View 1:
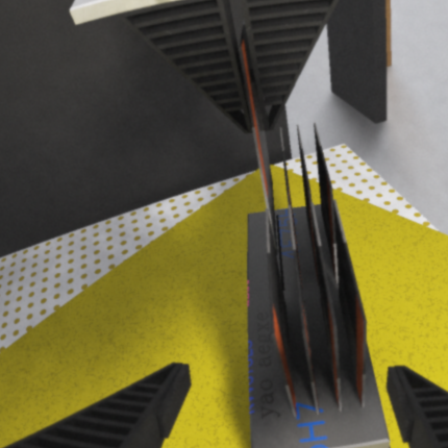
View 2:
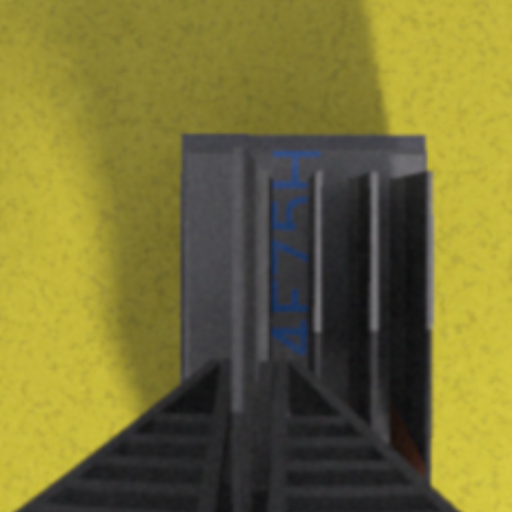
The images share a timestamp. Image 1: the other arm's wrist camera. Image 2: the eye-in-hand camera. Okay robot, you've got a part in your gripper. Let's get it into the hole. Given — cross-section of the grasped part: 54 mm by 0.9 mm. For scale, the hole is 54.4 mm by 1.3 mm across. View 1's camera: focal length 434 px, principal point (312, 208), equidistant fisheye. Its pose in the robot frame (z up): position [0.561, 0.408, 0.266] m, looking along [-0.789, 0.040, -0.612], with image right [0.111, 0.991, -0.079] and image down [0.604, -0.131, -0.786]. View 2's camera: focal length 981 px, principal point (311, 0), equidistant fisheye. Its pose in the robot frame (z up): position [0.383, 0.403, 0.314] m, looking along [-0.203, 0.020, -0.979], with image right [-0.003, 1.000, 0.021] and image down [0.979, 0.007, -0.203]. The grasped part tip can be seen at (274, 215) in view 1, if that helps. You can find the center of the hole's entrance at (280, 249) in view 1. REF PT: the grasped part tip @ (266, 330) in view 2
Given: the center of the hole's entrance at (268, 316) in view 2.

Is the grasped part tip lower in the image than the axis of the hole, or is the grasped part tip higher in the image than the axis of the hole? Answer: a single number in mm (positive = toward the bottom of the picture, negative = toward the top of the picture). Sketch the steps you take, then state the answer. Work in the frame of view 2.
Tip at (266, 330), hole at (268, 316)
Gap along the axis ≈ 21.3 mm
Pushed straight in, it lands at (268, 316)
Its miss has a component of 0.4 px toward the top of the picture
Scale that way ≈ 5.07 px/mm
Offset = 0.4 / 5.07 = 0.1 mm
Answer: -0.1

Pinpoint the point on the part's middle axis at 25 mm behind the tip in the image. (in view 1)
(266, 168)

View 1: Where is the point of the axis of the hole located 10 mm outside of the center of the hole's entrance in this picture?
(277, 233)

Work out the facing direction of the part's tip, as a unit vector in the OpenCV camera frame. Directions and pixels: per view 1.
[0.08, 0.79, 0.61]

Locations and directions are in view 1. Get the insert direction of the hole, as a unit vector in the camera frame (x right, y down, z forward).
[0.08, 0.79, 0.61]

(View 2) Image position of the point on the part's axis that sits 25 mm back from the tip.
(261, 352)

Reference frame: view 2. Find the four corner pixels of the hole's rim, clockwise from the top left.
(266, 182), (272, 182), (272, 446), (265, 446)

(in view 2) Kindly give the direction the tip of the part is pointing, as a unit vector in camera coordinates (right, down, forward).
[-0.02, 0.21, 0.98]

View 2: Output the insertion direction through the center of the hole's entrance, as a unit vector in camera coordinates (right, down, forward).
[-0.02, 0.20, 0.98]

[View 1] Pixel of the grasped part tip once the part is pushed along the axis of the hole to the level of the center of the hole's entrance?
(279, 249)

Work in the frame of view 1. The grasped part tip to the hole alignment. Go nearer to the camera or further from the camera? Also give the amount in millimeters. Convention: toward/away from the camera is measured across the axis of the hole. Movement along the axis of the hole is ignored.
0.1 mm nearer
